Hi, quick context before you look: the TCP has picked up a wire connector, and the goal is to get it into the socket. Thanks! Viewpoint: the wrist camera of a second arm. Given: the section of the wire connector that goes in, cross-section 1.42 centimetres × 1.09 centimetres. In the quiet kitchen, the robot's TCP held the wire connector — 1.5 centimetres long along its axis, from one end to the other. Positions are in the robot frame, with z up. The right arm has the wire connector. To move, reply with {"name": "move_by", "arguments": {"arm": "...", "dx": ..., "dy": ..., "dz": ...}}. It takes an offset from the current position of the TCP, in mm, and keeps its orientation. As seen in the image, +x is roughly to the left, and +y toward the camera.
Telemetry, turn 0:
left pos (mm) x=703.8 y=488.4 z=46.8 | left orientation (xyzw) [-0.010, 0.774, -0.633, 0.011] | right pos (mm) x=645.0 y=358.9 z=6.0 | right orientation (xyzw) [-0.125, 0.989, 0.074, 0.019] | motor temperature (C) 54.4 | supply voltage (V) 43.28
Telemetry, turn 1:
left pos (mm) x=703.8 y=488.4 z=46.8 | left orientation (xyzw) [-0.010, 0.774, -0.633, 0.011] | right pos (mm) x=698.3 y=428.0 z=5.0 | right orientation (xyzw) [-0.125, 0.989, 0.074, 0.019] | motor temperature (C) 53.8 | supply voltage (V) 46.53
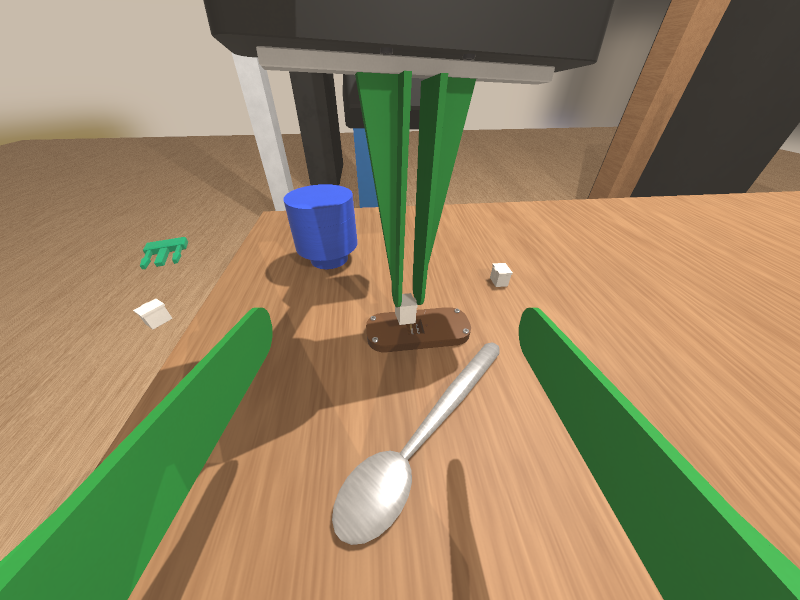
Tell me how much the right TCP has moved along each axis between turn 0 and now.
x=53.3 y=69.1 z=-1.0

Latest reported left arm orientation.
[-0.010, 0.774, -0.633, 0.011]

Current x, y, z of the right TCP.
x=698.3 y=428.0 z=5.0
